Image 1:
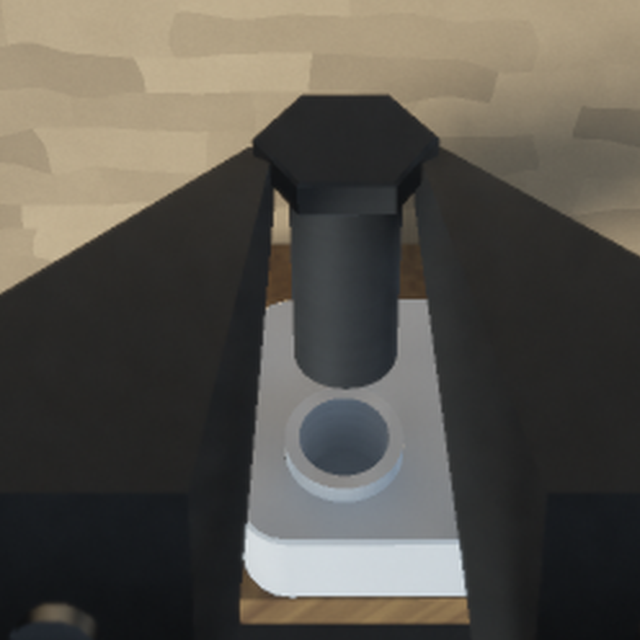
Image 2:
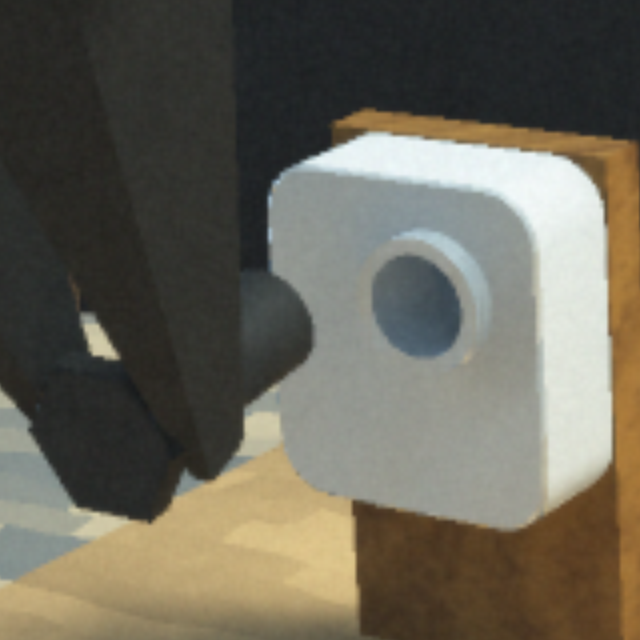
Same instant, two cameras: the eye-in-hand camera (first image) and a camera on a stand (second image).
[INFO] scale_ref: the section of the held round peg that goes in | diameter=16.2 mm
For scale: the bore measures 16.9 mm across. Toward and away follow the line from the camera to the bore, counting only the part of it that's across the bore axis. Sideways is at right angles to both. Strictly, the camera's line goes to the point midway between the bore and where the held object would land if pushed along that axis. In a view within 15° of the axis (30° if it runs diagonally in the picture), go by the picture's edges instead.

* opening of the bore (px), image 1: [344, 436]
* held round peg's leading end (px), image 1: [345, 351]
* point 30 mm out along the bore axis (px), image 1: [344, 336]
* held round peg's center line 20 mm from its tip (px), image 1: [345, 253]
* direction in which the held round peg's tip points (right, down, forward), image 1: [0.01, 0.80, 0.59]
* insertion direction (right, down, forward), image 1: [0.01, 0.71, 0.70]
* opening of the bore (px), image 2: [416, 306]
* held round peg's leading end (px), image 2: [268, 320]
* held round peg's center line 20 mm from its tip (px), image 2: [188, 379]
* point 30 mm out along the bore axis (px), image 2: [305, 364]
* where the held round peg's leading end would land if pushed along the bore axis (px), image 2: [412, 249]
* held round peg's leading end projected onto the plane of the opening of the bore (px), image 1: [345, 480]

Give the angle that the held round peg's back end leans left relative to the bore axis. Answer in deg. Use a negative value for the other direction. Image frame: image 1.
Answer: 0.1

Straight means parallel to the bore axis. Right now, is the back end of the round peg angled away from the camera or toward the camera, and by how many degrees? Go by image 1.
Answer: Away from the camera, 8.2 degrees

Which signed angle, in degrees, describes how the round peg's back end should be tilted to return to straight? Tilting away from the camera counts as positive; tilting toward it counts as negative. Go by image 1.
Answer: -8.2°

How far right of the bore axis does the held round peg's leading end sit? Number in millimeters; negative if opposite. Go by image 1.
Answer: 0.2

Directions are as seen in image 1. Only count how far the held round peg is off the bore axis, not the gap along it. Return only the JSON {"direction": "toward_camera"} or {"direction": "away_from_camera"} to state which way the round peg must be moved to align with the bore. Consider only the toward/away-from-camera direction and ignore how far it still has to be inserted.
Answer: {"direction": "away_from_camera"}
